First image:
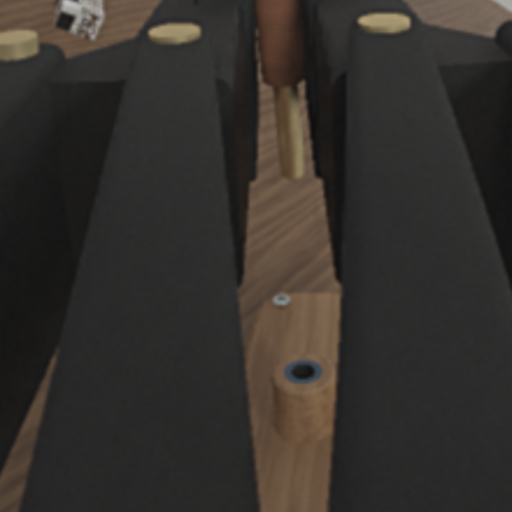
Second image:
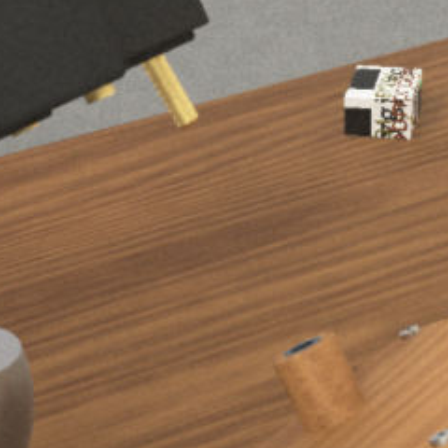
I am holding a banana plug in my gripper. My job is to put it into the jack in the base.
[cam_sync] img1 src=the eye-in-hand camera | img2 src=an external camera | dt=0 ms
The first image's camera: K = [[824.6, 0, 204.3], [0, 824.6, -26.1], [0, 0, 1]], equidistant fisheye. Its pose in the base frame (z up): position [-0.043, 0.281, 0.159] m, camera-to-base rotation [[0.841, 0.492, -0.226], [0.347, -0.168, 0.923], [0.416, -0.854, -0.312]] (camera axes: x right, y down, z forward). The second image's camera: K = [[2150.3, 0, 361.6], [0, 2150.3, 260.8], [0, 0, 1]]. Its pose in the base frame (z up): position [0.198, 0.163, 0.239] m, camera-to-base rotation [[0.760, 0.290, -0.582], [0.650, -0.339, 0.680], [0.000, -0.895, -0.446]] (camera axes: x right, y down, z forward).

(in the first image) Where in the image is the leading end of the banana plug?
[293, 175]
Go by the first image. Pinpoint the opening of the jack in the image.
[303, 371]
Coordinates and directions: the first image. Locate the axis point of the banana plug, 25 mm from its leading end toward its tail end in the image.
[280, 35]
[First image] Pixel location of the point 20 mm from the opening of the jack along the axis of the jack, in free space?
[300, 288]
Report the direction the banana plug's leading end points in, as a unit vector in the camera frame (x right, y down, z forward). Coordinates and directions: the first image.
[0.12, 0.94, 0.31]
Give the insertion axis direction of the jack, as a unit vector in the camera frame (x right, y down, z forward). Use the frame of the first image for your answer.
[0.08, 0.97, 0.23]
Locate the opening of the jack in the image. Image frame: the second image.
[302, 346]
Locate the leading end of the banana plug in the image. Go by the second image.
[190, 124]
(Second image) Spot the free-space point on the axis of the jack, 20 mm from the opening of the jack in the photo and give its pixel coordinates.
[252, 243]
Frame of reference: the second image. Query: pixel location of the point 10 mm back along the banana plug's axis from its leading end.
[160, 73]
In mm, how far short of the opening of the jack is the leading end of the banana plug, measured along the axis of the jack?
43.1 mm
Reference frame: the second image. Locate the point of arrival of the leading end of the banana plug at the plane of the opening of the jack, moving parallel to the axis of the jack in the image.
[298, 348]
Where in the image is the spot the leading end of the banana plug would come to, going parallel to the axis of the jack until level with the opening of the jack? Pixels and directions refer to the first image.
[300, 373]
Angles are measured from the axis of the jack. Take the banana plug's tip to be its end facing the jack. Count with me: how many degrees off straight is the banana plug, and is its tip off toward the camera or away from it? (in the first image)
4.9 degrees, away from the camera.
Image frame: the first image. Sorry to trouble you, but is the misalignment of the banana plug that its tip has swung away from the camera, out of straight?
Yes
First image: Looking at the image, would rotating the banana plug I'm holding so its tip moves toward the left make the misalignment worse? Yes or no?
No
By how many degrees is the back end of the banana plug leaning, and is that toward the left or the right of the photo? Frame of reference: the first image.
1.7°, toward the left.
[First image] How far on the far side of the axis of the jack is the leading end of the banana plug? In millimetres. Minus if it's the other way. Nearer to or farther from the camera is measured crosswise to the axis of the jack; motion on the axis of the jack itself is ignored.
-0.6
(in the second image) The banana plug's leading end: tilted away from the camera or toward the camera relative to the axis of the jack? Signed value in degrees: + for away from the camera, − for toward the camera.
3.1
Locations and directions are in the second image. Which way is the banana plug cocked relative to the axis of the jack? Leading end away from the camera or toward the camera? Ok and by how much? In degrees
Away, 3.1 degrees
